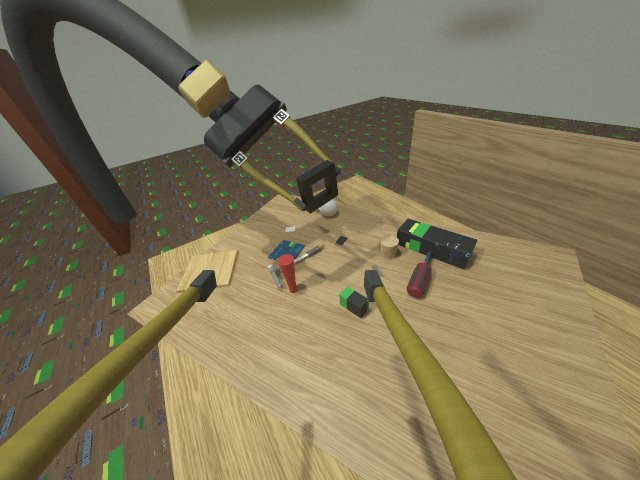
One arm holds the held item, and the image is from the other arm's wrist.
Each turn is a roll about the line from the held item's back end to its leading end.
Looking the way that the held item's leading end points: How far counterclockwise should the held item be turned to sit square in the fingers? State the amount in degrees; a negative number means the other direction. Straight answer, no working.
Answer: -19

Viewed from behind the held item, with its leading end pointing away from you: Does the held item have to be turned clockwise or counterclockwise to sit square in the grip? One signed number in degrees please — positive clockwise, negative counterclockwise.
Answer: 19

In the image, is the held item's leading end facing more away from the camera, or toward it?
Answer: Toward
